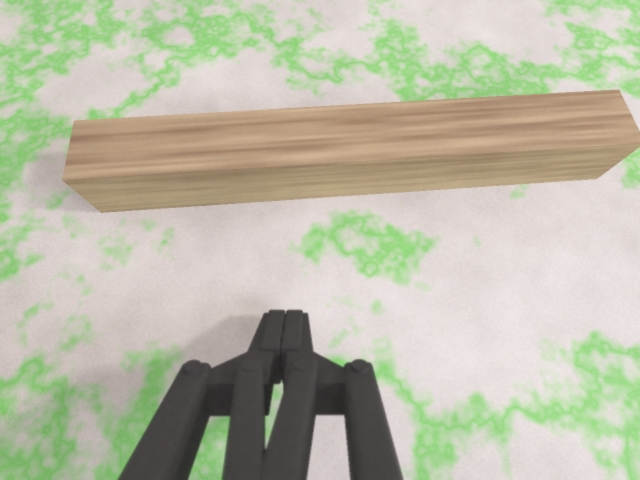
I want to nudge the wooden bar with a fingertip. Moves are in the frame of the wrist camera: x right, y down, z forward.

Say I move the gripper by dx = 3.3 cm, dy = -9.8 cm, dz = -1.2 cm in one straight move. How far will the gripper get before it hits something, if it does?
All the way

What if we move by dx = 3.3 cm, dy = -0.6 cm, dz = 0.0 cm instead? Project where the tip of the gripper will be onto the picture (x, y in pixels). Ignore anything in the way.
(378, 307)

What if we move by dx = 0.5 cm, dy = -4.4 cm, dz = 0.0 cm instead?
(301, 201)

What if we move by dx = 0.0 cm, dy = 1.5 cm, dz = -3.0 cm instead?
(276, 404)

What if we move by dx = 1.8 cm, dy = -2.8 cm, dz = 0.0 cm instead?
(337, 246)
